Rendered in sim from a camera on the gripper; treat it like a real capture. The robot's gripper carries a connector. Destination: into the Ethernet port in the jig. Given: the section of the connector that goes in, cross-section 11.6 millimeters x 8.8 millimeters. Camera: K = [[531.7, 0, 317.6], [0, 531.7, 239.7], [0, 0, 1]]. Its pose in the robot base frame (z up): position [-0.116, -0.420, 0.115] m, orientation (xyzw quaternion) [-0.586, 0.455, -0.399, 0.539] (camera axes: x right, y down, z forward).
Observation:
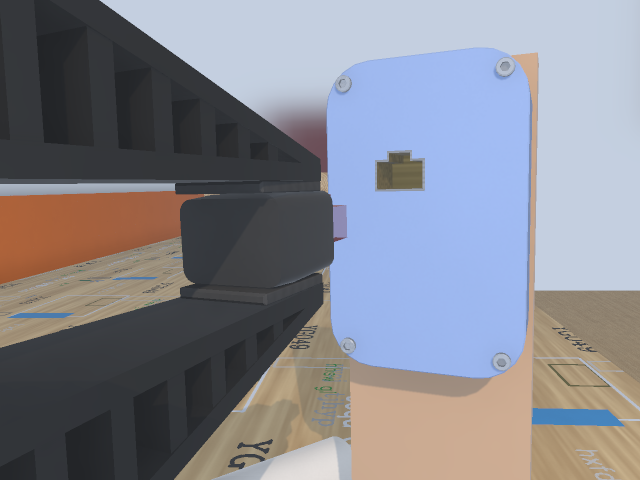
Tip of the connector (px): (320, 221)
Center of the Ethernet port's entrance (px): (399, 175)
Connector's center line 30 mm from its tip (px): (245, 238)
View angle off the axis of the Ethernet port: 15°
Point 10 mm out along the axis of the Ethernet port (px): (388, 174)
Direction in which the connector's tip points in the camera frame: [0.40, -0.12, 0.91]
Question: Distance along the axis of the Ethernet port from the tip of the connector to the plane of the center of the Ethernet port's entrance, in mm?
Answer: Hard to tell when looking along the axis: roughly 26 to 41 mm. A side view would settle it.
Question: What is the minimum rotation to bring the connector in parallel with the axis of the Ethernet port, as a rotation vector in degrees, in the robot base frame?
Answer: [0, 1, 0]
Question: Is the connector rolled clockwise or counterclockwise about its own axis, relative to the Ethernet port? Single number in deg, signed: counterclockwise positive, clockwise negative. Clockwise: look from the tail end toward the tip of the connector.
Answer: 0
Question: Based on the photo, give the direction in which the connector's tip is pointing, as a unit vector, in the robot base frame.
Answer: [0.99, -0.14, 0.02]
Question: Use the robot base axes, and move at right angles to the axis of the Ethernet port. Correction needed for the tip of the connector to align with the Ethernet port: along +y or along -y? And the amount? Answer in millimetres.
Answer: -y, 7.0 mm
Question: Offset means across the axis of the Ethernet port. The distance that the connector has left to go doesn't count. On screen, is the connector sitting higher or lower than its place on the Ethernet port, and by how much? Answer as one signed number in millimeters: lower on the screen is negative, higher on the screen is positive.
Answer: -9.1 mm
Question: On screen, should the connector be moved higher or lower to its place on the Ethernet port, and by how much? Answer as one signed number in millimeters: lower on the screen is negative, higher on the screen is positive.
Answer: +9.1 mm
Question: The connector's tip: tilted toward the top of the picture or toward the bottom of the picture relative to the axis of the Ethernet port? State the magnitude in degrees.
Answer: Up, 1°
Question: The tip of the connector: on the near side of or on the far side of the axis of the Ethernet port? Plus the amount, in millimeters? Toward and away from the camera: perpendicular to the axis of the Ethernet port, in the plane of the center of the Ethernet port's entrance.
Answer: Far side, 7.7 mm
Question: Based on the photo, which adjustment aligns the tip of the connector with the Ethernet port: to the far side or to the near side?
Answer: Near side
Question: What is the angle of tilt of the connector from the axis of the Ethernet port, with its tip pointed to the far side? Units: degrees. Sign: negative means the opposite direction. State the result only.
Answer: 0
